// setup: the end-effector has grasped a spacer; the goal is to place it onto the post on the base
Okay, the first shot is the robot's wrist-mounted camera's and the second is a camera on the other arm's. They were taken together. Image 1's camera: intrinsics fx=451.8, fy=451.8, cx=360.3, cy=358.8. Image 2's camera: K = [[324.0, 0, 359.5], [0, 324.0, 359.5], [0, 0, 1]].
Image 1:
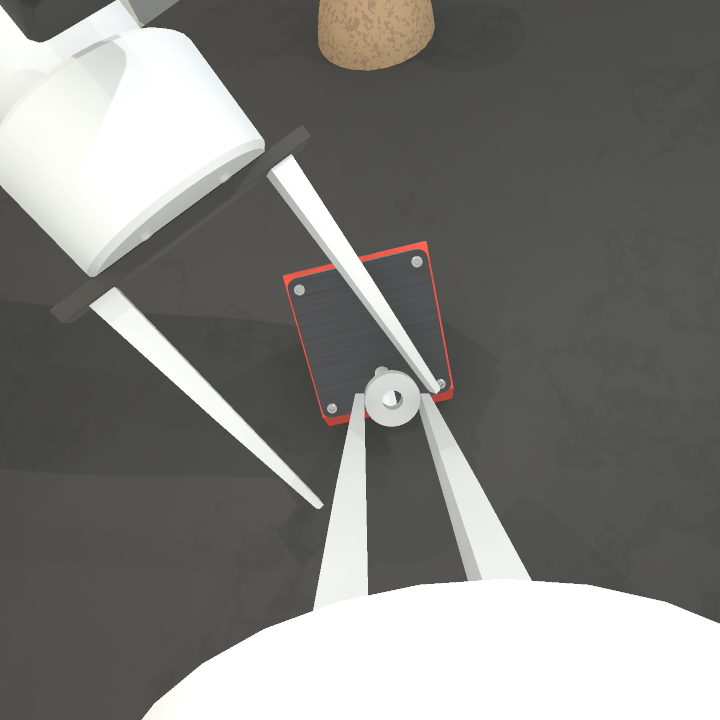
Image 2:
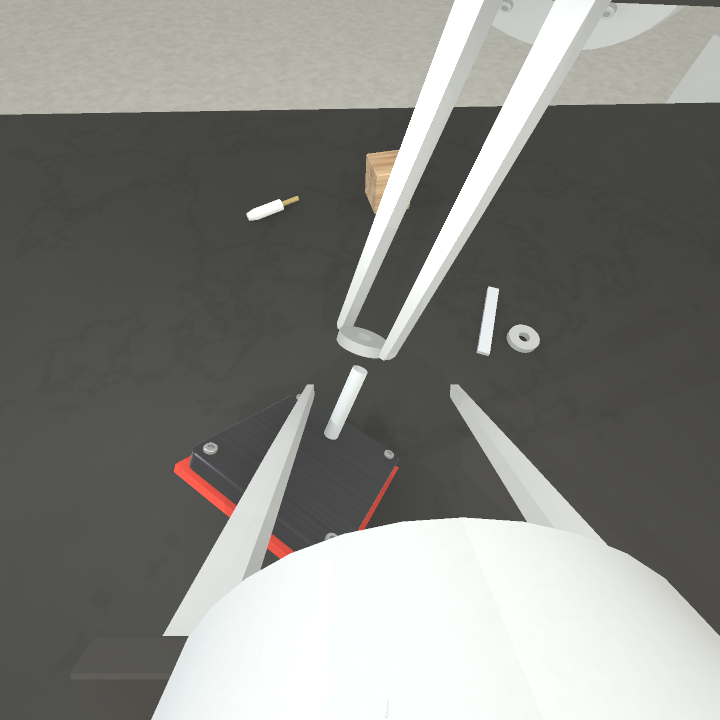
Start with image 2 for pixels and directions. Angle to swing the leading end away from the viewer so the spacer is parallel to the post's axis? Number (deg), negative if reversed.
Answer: -1
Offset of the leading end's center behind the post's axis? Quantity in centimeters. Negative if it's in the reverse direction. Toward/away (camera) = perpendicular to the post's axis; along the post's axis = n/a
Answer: -0.69
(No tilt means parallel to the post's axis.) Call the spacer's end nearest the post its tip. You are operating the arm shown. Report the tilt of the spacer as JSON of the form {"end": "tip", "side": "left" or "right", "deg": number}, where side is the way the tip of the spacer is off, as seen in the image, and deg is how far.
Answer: {"end": "tip", "side": "right", "deg": 4}
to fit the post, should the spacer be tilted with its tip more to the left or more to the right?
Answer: left
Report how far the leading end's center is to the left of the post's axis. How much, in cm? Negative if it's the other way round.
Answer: 0.39
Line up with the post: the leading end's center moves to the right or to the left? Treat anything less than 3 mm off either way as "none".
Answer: right
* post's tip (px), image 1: (388, 402)
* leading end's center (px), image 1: (391, 396)
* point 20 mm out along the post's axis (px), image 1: (392, 423)
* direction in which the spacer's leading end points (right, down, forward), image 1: [-0.08, -0.24, 0.97]
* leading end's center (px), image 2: (360, 346)
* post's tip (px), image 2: (360, 369)
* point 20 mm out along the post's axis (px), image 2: (377, 330)
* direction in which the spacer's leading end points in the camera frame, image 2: [-0.31, 0.87, 0.38]
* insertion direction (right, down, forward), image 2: [-0.38, 0.85, 0.36]
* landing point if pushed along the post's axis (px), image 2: (349, 371)
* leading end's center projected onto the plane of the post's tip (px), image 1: (388, 385)
